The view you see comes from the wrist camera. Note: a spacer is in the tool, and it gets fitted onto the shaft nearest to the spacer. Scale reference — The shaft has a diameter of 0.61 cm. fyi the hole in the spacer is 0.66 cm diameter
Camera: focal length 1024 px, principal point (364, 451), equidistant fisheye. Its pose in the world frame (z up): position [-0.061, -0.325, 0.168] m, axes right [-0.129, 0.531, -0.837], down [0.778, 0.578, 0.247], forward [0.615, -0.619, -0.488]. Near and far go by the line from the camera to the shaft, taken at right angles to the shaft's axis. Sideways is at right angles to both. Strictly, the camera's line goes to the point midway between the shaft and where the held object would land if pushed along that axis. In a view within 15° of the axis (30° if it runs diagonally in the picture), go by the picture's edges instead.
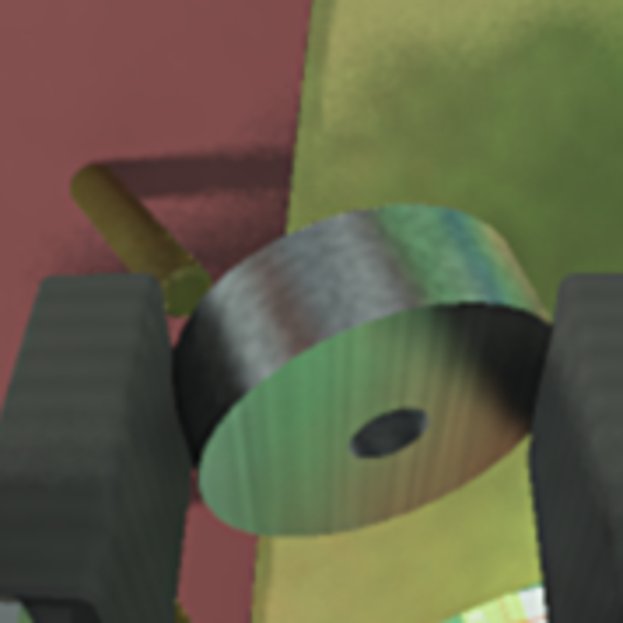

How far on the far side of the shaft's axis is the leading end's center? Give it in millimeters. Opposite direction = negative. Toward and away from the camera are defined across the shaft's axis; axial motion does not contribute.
-6.0

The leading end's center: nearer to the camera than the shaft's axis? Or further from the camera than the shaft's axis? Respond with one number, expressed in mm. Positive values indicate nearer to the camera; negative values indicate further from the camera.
6.0

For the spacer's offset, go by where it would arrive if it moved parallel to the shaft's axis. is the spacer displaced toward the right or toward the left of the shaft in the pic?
toward the right

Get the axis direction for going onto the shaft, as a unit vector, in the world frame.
[0.00, -1.00, 0.00]

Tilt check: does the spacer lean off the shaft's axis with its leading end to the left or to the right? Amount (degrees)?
Right, 17°

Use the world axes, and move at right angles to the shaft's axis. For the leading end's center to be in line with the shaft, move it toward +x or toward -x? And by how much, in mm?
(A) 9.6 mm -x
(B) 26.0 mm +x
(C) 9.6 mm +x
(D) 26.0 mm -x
C

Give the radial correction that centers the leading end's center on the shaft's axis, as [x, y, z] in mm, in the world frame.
[9.6, 0.0, 2.1]

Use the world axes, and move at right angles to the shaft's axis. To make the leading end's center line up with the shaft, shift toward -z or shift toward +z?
+z

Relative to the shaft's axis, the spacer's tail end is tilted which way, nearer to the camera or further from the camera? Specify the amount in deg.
Further, 8°

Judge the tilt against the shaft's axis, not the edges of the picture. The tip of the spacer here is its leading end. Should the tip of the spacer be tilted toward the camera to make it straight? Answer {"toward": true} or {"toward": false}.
{"toward": false}
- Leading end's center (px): (346, 338)
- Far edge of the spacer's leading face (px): (411, 406)
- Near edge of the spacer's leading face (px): (259, 247)
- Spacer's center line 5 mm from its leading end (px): (368, 386)
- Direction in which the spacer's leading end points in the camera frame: [-0.34, -0.81, 0.48]

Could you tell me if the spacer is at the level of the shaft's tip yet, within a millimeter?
No
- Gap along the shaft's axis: 25.7 mm
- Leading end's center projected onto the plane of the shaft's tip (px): (211, 207)
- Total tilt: 19°
